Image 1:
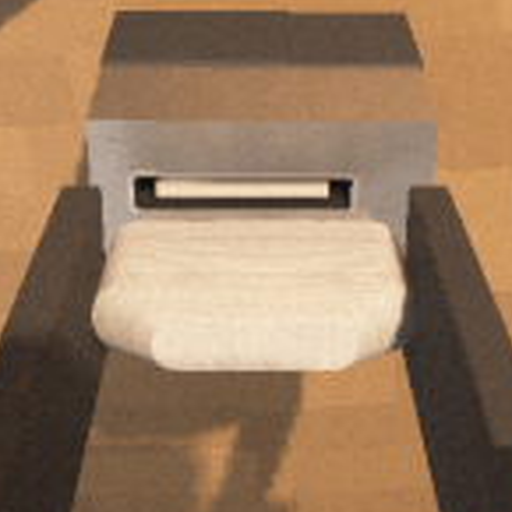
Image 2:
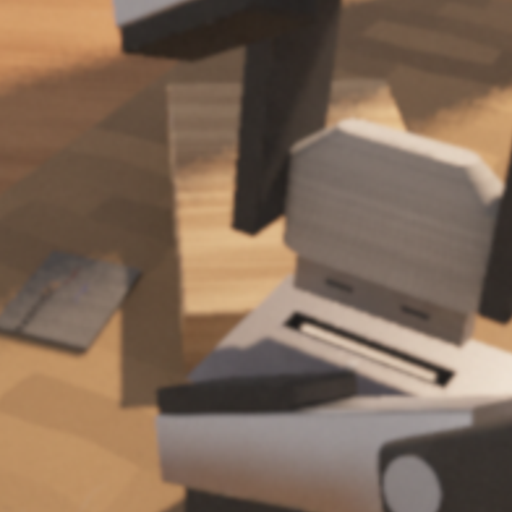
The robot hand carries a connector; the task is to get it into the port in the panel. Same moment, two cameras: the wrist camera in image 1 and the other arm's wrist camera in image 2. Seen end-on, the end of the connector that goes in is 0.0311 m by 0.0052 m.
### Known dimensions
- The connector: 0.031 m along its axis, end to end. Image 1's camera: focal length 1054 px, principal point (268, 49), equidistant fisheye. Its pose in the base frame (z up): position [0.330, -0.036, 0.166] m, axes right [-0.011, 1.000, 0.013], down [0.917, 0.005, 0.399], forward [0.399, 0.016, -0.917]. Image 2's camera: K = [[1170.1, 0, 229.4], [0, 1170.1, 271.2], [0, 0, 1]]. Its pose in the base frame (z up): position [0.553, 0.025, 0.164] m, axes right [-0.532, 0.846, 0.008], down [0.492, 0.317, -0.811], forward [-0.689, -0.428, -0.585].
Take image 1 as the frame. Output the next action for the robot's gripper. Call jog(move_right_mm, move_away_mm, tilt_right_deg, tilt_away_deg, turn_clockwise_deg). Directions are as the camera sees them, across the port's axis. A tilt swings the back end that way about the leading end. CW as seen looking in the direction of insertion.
jog(-1.7, 0.0, 0, 7, 0)
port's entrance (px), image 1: (242, 194)
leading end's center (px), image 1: (254, 227)
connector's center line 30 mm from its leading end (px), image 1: (254, 344)
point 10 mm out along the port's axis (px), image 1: (242, 232)
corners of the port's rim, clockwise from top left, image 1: (132, 176), (352, 177), (350, 210), (134, 209)
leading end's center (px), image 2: (380, 311)
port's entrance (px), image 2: (366, 348)
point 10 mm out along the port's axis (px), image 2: (371, 301)
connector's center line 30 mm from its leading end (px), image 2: (406, 145)
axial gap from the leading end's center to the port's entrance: 9 mm
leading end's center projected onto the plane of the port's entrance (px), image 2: (375, 351)
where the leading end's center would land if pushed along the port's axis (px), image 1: (254, 194)
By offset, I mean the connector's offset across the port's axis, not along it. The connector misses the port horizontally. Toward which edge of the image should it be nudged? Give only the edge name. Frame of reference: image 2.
left
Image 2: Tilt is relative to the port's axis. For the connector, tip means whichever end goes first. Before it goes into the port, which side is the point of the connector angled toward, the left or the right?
It's angled toward the left.
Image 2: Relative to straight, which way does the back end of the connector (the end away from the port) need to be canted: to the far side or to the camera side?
Camera side
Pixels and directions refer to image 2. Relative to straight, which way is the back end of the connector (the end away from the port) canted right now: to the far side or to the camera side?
Far side
